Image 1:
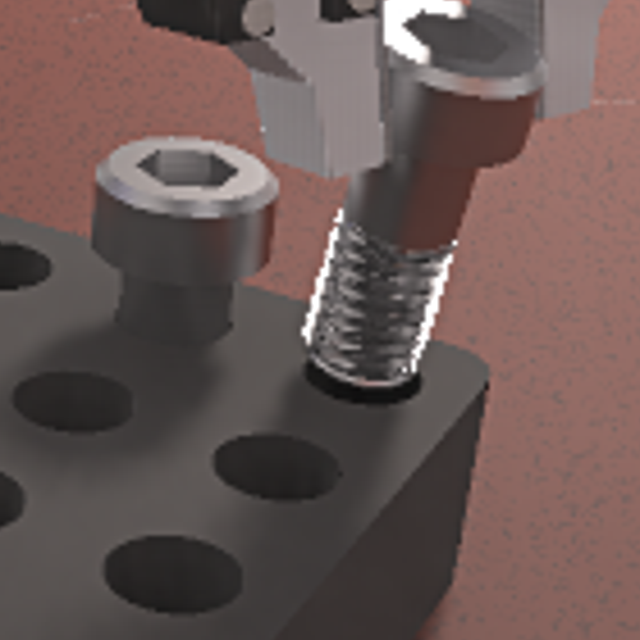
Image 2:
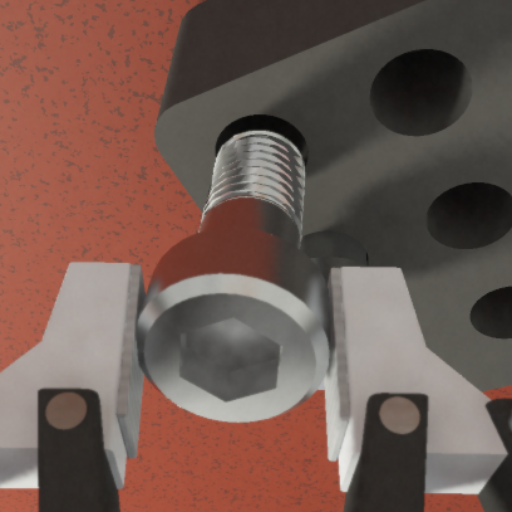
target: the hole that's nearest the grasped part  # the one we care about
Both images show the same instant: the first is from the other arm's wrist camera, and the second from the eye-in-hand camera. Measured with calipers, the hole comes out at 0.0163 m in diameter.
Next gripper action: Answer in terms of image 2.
Swing the grasped part's tail end 2° right and 9° away from the camera, pivoting on its tip. Move the grasped part 1.5 mm towards the camera. Then slide it straight in.
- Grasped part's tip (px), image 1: (358, 356)
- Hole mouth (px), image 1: (363, 376)
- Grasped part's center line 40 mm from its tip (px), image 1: (435, 100)
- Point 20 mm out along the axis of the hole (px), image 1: (382, 242)
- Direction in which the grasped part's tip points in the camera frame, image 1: [-0.19, 0.81, 0.55]
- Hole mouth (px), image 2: (261, 153)
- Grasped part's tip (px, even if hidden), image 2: (260, 168)
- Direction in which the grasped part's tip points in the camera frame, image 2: [0.09, -0.60, 0.79]
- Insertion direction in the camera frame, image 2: [0.06, -0.72, 0.69]
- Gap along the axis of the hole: 2.3 mm
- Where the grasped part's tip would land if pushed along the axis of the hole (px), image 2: (261, 160)
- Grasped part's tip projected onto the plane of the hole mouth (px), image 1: (356, 371)
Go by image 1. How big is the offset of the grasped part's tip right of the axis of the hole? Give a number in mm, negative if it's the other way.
-1.1
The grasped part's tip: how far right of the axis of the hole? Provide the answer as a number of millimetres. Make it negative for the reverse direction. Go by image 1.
-1.1
